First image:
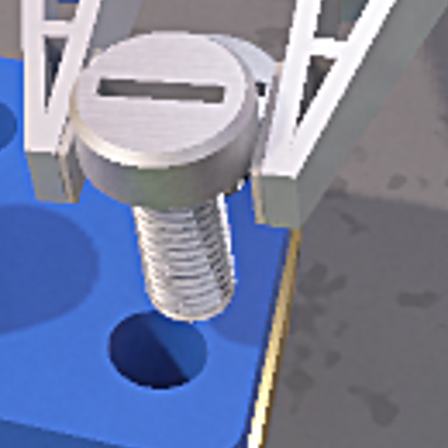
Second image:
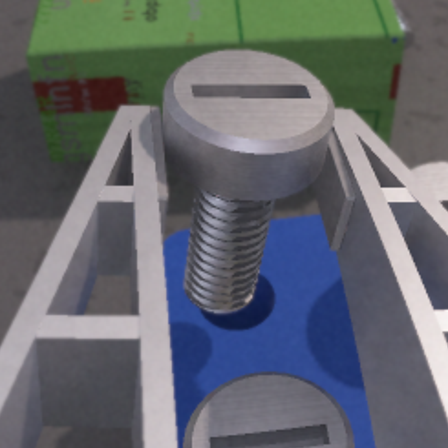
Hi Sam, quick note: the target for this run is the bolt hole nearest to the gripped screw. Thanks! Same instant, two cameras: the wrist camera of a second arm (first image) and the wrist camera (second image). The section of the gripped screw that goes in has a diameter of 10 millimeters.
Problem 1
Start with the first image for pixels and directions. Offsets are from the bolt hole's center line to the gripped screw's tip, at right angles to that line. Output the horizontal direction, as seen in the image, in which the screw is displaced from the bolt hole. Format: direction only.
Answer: right
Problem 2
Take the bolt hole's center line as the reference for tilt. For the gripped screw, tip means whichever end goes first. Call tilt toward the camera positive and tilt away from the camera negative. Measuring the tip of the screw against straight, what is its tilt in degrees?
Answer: -3°
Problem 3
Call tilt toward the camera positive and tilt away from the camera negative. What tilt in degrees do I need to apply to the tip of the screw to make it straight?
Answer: +3°
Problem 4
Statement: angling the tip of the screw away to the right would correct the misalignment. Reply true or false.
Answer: false
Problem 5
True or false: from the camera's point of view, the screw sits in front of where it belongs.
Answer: False
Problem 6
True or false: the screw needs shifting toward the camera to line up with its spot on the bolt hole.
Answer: True
